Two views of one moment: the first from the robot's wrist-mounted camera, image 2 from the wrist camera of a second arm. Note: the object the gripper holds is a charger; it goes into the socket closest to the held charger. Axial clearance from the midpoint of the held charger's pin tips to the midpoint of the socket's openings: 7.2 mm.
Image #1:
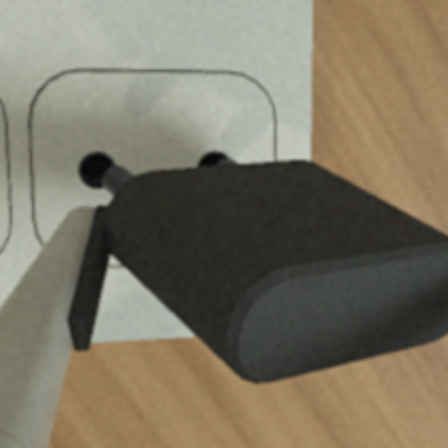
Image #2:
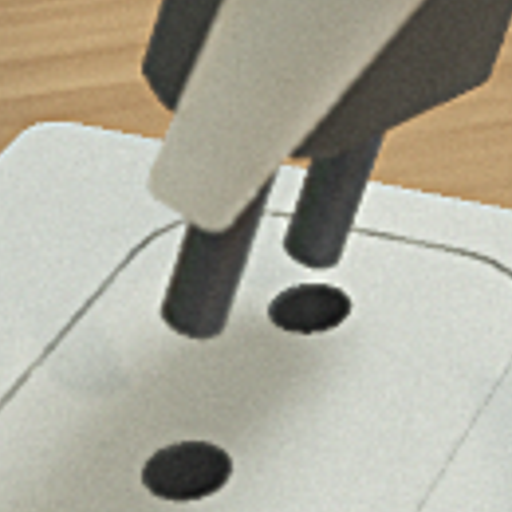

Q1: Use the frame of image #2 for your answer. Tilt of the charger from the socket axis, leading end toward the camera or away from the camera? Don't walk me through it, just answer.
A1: Toward
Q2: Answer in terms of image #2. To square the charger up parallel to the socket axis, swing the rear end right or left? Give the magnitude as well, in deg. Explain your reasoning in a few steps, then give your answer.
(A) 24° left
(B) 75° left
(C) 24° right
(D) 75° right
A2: Leading end at (252, 290)
10 mm back along its center line: (297, 159)
If it were straight, that would be at (237, 168)
The difference has a component of 60.4 px right
At about 15.15 px/mm, that's 60.4 / 15.15 = 4.0 mm
Its rear end leans asin(4.0 / 10) = 24° that way, so its leading end points left
Answer: A
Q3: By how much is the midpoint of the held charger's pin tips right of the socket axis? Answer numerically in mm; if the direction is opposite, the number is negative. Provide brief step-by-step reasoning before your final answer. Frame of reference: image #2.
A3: Leading end at (252, 290), socket at (251, 386)
Gap along the axis ≈ 7.2 mm
Pushed straight in, it lands at (261, 373)
Its miss has a component of 12.1 px right
Scale that way ≈ 14.38 px/mm
Offset = 12.1 / 14.38 = 0.8 mm
Answer: 0.8
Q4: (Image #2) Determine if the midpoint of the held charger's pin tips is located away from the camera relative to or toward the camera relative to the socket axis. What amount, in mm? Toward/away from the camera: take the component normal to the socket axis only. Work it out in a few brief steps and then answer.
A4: Leading end at (252, 290), socket at (251, 386)
Gap along the axis ≈ 7.2 mm
Pushed straight in, it lands at (261, 373)
Its miss has a component of 11.4 px away from the camera
Scale that way ≈ 8.94 px/mm
Offset = 11.4 / 8.94 = 1.3 mm
Answer: Away, 1.3 mm
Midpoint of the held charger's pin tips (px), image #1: (171, 173)
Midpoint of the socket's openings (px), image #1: (157, 169)
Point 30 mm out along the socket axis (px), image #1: (179, 188)
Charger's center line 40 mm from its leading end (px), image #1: (322, 280)
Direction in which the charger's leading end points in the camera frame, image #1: [-0.55, -0.39, 0.74]
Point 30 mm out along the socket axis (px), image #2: (205, 8)
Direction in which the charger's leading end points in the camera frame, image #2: [-0.30, 0.88, 0.36]
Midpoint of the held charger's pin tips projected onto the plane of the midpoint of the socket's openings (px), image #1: (166, 170)
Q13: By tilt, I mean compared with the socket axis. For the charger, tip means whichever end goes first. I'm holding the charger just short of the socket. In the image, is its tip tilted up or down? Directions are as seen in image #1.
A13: Up
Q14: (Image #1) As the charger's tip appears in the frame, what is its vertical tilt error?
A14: Tip tilted up
